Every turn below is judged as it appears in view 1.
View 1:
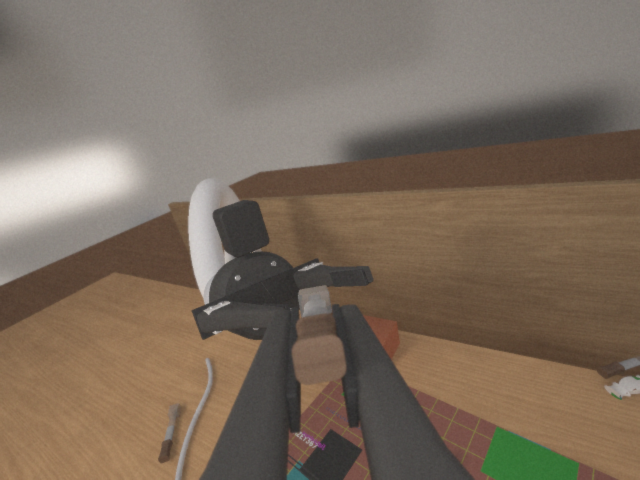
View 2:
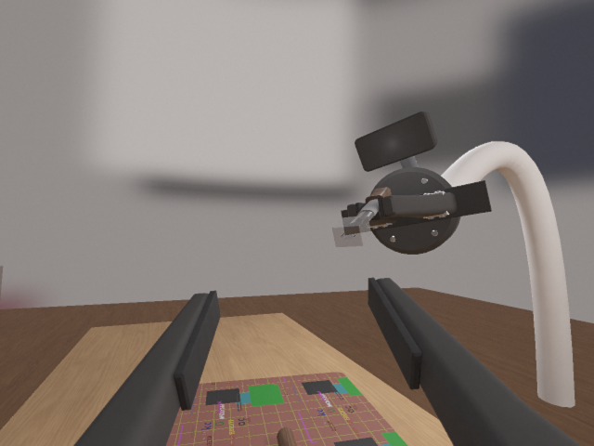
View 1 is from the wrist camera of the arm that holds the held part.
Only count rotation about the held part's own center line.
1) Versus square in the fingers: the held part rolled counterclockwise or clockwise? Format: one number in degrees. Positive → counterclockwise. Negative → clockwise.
5.3
